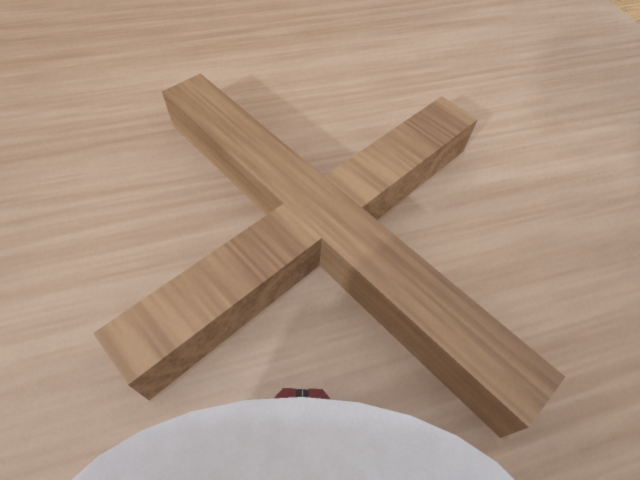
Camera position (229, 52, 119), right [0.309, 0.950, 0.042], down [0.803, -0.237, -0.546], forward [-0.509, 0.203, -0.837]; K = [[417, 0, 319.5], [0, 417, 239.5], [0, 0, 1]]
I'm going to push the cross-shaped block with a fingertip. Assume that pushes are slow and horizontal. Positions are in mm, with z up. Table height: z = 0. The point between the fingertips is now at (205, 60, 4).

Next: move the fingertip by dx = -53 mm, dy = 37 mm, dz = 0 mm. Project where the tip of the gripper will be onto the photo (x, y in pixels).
(361, 210)

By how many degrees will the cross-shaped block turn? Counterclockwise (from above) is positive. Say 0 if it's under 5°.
17
